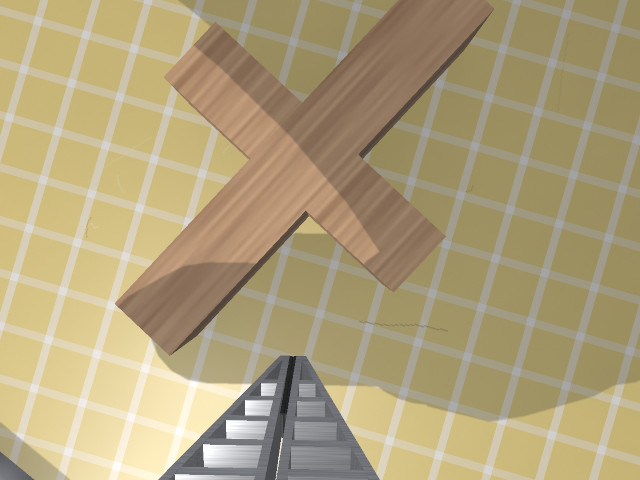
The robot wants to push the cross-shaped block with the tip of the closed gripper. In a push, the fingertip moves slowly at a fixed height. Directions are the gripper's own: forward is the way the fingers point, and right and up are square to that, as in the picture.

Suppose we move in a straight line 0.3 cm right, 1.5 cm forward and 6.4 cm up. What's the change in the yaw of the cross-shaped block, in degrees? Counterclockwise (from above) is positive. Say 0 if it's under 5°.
0

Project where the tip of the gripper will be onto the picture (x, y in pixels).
[304, 174]

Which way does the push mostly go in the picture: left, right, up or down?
up

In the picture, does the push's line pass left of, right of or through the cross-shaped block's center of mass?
Through it

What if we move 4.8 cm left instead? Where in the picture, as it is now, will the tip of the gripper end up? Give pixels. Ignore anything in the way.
[154, 363]

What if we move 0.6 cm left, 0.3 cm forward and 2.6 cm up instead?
[275, 291]

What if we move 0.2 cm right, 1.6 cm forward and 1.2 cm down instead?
[301, 372]

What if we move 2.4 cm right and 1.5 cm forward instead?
[358, 346]
